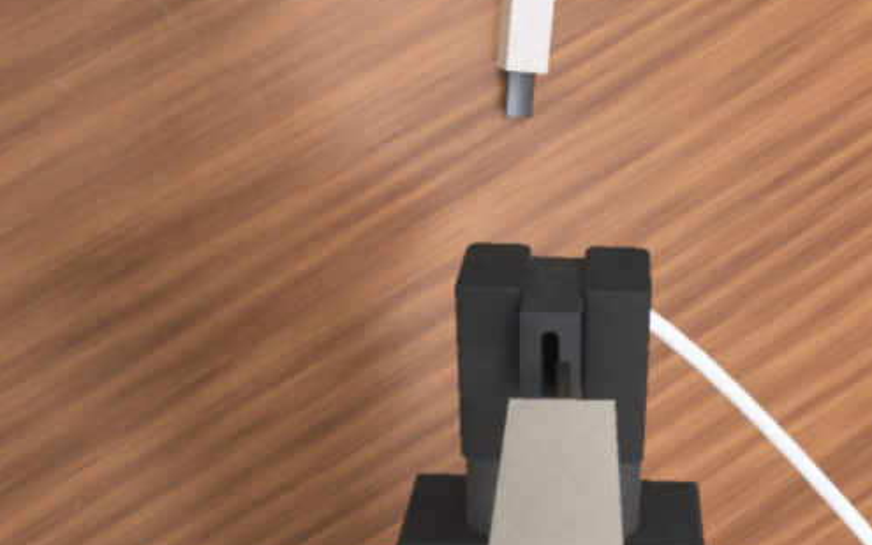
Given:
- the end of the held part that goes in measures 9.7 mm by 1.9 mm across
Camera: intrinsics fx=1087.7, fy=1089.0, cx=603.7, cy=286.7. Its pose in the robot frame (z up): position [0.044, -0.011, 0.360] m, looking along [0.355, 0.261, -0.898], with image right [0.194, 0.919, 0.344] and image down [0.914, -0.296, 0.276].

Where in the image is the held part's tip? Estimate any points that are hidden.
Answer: [563, 392]
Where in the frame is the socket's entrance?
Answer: [549, 364]
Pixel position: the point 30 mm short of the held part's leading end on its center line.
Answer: [558, 516]
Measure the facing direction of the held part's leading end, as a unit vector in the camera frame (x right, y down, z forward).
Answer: [-0.02, -0.36, 0.93]
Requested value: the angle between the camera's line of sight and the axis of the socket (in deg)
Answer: 25.7°
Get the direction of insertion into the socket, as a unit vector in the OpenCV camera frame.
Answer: [0.01, -0.36, 0.93]
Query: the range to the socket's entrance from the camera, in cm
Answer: 15.6 cm
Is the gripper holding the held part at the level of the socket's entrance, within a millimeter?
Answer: No
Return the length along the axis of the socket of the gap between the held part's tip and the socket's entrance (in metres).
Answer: 0.0091 m
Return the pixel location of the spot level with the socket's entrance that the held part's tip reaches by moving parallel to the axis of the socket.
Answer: [566, 363]
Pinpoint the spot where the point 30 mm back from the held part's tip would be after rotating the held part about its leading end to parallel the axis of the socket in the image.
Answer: [550, 517]
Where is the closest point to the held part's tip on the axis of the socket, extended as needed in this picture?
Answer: [545, 394]
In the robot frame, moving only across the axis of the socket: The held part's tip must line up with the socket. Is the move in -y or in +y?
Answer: -y
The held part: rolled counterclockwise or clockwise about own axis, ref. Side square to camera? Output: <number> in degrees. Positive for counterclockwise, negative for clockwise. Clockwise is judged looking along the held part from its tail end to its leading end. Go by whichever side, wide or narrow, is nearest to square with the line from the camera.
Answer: 1.2
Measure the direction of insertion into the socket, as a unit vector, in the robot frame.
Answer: [0.00, 0.36, -0.93]
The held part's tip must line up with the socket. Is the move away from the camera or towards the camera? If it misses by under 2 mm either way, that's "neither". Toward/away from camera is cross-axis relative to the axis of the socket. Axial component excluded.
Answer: neither
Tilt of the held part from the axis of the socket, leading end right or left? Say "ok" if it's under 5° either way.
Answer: ok
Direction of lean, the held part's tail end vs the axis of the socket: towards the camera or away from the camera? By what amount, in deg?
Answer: Towards, 0.4°
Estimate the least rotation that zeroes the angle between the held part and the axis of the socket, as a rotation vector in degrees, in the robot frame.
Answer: [2, 0, 0]
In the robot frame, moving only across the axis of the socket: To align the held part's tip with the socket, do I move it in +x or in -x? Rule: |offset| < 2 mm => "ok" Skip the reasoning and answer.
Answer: ok
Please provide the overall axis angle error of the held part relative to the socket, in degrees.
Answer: 1.8°
